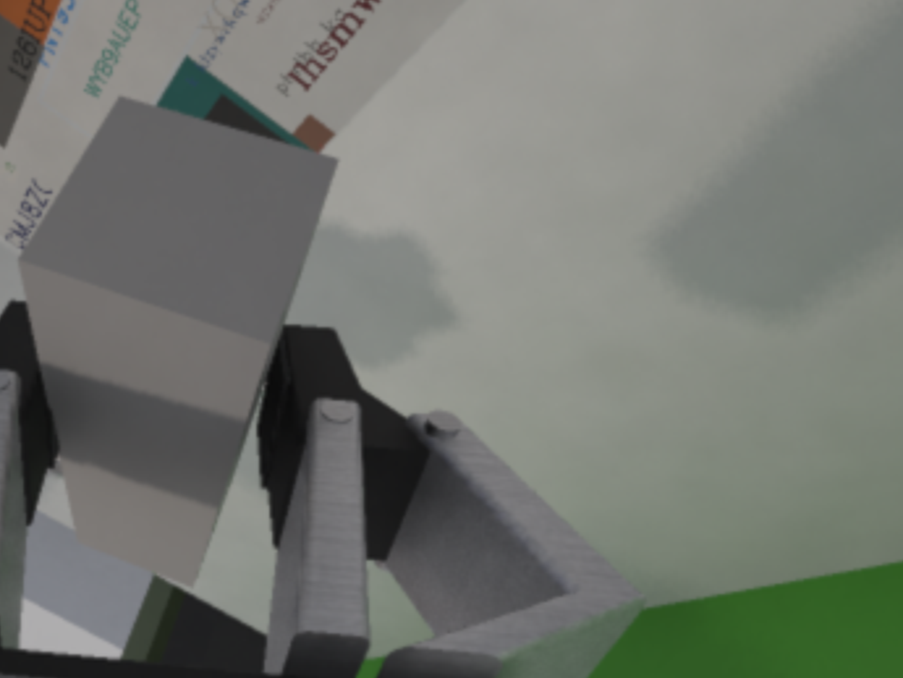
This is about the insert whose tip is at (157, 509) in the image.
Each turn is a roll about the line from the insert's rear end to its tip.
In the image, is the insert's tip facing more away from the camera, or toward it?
Away
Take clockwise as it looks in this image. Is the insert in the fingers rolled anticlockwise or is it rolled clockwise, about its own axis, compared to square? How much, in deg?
16.4° clockwise
